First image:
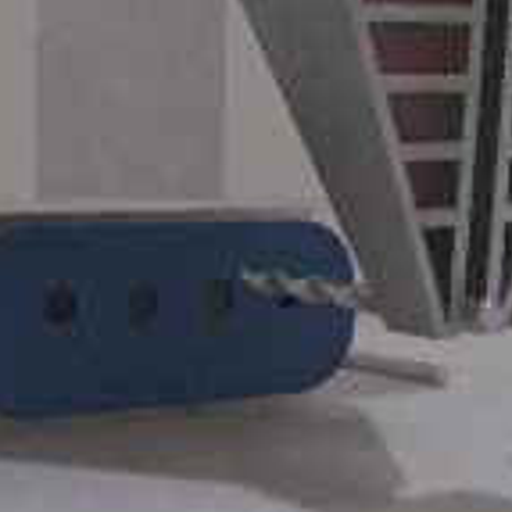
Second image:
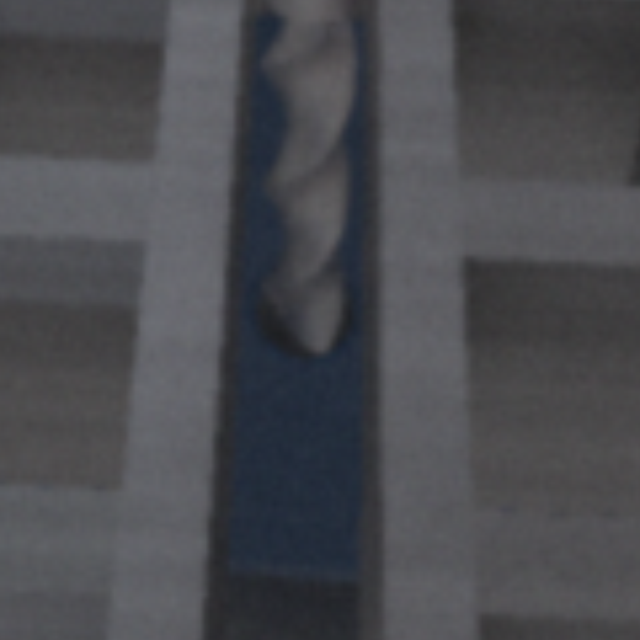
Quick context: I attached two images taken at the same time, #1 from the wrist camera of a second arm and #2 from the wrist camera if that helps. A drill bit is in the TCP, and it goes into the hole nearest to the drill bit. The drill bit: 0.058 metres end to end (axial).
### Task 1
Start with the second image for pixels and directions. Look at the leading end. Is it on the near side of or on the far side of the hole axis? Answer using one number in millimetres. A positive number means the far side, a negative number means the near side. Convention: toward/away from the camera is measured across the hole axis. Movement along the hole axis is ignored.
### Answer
-4
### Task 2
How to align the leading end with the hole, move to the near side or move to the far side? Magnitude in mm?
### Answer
4 mm to the far side
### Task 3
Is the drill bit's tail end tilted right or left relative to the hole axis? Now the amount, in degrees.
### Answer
1° right
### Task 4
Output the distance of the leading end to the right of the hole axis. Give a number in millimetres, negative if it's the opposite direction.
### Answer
0
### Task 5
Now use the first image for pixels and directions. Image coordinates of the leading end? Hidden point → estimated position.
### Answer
(246, 277)
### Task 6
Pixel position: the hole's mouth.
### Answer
(220, 297)
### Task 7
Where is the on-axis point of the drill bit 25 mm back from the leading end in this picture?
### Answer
(337, 292)
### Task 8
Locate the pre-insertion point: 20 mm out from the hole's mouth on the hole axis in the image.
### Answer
(288, 310)
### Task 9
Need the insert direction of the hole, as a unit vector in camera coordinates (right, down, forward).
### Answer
[-0.49, 0.00, 0.87]
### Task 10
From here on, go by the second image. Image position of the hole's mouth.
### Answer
(304, 302)
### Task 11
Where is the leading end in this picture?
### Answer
(301, 315)
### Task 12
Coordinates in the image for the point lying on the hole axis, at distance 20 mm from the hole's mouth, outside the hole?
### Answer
(304, 125)
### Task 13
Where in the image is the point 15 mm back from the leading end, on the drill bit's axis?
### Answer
(305, 177)
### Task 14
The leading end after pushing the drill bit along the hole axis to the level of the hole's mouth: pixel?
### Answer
(302, 381)
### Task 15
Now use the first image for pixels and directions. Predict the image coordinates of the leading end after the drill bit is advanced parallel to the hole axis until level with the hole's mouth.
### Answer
(219, 273)
